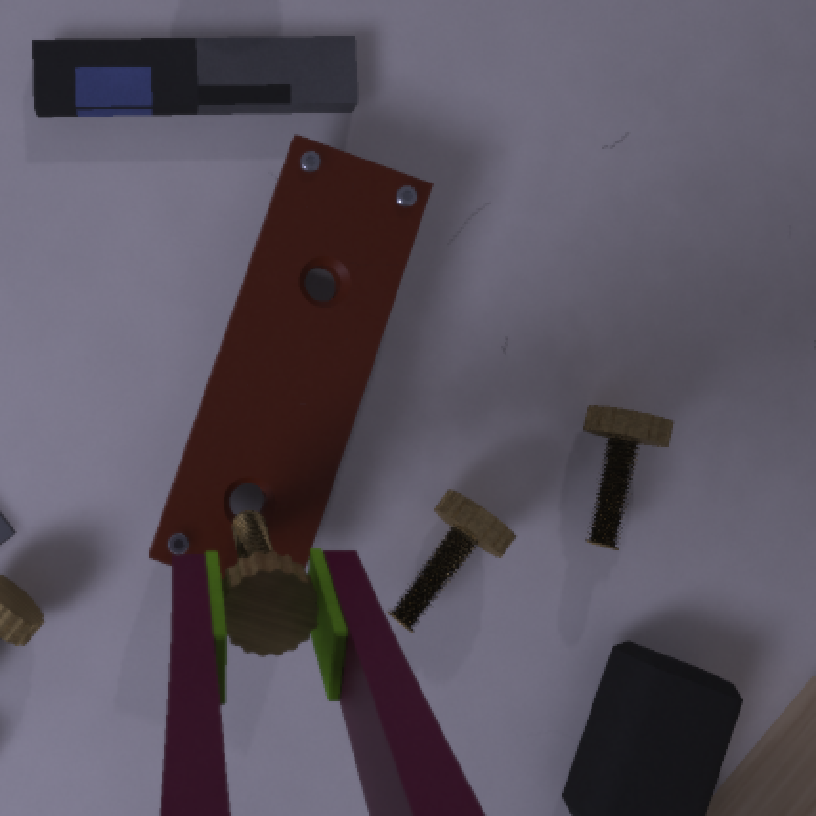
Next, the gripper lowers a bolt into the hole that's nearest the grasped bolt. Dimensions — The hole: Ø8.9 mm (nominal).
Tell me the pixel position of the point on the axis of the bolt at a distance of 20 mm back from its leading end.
[259, 571]
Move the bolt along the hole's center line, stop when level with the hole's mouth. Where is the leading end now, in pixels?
[247, 523]
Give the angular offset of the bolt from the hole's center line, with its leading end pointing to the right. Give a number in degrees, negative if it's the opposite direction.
0.8
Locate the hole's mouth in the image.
[249, 503]
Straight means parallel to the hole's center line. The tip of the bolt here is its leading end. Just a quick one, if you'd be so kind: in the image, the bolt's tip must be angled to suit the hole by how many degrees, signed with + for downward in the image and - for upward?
+19.0°
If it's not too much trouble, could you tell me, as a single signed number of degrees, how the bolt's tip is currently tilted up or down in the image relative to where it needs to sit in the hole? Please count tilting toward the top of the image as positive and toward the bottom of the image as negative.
+19.0°
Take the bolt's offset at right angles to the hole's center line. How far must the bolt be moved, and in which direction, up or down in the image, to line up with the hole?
4.7 mm up
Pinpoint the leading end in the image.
[248, 524]
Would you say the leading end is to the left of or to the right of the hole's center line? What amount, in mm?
0.4 mm left
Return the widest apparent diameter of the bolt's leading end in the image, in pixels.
33
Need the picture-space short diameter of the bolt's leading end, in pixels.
29
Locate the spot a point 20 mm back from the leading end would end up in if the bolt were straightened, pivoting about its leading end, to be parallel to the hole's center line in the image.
[261, 540]
